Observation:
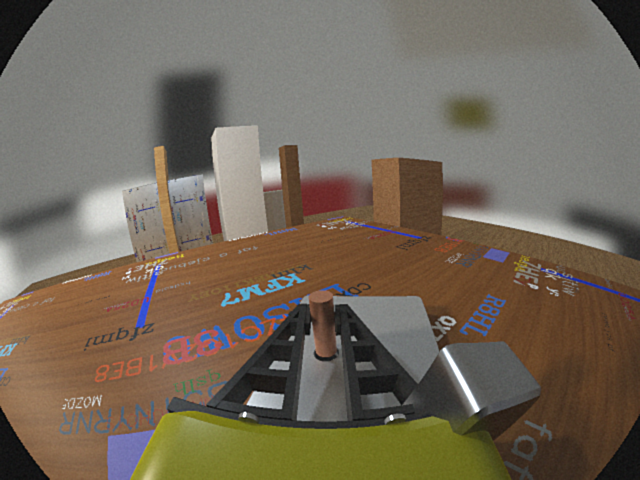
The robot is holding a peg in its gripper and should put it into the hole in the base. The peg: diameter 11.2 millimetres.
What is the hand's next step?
It's lined up and straight, so slide it straight in.
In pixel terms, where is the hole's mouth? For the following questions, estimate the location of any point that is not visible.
(326, 352)
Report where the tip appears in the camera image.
(326, 349)
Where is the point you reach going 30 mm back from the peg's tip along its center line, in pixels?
(321, 302)
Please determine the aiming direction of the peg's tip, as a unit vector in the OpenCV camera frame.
[0.08, 0.96, 0.27]
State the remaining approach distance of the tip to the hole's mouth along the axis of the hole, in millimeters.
1.8 mm
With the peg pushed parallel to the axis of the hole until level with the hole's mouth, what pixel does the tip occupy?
(326, 352)
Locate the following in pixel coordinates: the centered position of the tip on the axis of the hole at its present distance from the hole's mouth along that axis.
(326, 350)
